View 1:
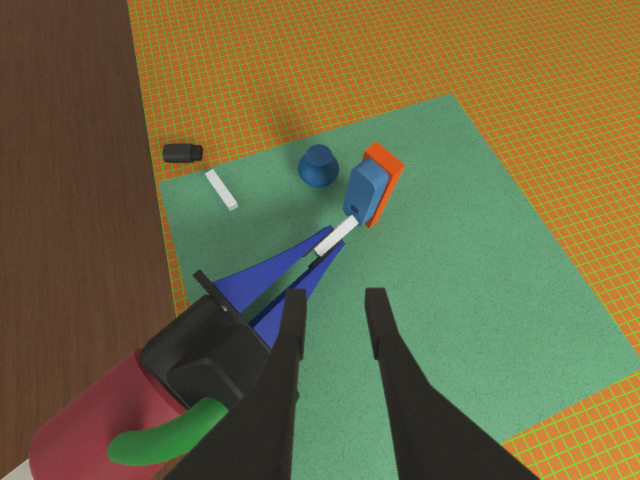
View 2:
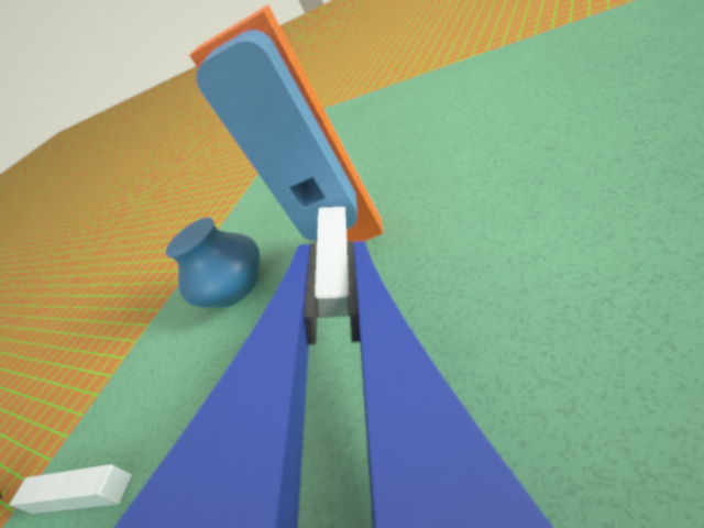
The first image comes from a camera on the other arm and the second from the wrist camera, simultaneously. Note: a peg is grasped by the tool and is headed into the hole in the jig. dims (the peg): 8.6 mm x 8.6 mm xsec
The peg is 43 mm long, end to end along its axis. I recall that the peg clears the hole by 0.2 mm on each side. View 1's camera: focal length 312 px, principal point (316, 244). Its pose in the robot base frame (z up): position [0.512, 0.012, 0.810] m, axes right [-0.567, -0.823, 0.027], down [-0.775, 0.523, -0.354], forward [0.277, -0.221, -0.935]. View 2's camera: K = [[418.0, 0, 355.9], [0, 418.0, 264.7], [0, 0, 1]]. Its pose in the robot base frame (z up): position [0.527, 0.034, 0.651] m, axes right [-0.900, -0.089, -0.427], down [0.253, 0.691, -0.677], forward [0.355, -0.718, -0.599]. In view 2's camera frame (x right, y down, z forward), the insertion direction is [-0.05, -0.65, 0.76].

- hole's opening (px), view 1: (353, 209)
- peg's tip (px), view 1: (353, 219)
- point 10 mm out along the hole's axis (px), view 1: (344, 217)
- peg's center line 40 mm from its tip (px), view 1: (317, 250)
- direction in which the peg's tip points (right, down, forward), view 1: [0.73, -0.63, 0.26]
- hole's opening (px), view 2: (307, 193)
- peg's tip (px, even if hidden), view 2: (332, 217)
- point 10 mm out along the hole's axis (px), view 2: (306, 209)
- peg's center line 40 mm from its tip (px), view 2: (333, 300)
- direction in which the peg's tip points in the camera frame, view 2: [-0.05, -0.65, 0.76]
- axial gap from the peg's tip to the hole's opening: 1.4 mm
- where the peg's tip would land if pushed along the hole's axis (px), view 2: (332, 215)
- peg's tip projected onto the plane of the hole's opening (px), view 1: (354, 218)
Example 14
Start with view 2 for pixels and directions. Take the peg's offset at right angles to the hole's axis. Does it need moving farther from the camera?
No.
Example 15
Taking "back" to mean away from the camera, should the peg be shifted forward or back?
forward
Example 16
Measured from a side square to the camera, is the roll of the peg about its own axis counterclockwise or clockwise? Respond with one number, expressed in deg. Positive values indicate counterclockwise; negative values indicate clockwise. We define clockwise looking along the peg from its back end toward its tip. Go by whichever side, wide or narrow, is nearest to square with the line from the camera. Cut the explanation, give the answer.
+3
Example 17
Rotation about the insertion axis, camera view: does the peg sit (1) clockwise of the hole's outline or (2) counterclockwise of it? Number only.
1
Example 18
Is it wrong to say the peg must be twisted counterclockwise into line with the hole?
No
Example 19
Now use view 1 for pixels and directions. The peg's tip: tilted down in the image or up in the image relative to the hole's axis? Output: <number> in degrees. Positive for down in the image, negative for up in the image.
0
